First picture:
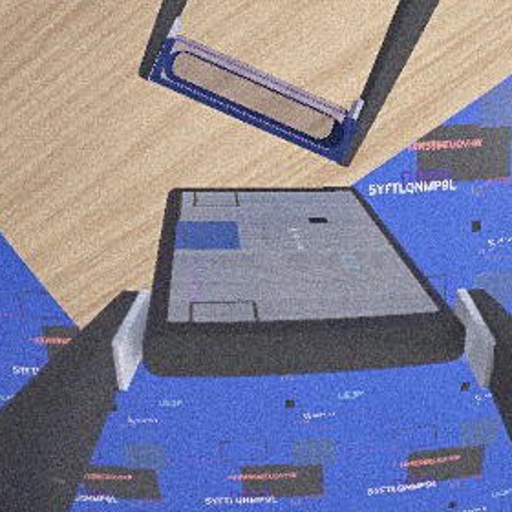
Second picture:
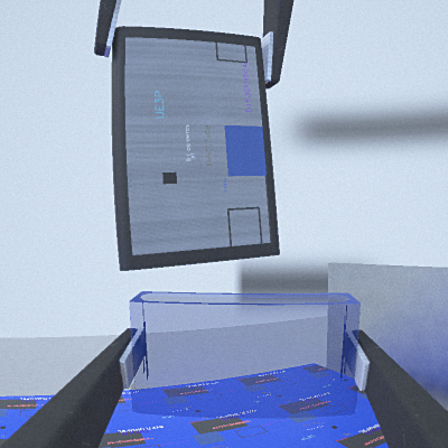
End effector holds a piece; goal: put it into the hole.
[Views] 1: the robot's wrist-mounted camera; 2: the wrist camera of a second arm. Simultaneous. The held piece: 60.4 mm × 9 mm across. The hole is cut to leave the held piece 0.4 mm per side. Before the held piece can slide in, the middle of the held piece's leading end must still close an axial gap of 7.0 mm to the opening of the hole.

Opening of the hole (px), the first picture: (254, 101)
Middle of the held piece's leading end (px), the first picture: (265, 201)
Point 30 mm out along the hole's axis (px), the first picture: (257, 109)
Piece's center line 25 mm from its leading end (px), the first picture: (273, 230)
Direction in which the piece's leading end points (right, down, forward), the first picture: [-0.16, -0.18, 0.97]
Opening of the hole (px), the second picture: (244, 298)
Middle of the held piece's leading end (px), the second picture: (203, 262)
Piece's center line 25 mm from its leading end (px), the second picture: (198, 193)
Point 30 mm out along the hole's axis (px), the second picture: (245, 196)
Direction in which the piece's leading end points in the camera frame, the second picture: [0.08, 1.00, 0.01]
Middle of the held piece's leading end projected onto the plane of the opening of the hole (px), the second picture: (203, 281)
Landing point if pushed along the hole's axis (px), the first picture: (264, 196)
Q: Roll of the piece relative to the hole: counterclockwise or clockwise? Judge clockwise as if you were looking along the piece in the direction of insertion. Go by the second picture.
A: Counterclockwise
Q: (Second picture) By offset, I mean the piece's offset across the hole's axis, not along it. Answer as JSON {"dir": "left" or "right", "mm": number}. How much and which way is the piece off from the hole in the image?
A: {"dir": "left", "mm": 13.4}
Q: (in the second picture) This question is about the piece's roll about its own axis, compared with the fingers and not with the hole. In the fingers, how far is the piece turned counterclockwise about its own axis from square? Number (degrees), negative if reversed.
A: -2
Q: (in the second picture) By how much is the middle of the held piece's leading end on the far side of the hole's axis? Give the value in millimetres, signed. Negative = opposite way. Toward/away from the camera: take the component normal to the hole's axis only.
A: +27.4
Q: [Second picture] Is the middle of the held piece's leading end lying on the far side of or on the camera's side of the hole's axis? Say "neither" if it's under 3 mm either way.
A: Far side
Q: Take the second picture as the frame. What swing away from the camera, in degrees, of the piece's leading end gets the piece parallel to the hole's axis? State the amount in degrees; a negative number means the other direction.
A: +3
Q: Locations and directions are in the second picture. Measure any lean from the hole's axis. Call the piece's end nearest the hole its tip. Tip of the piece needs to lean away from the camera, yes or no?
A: Yes
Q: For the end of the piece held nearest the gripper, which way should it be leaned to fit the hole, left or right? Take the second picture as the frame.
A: right
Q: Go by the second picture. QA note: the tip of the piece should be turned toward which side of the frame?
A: Left
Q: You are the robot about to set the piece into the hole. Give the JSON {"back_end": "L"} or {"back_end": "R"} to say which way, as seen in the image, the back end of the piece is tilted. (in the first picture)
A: {"back_end": "R"}
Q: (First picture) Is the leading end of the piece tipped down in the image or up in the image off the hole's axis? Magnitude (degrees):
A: 5 deg up
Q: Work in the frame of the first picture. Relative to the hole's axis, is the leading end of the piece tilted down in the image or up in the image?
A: Up
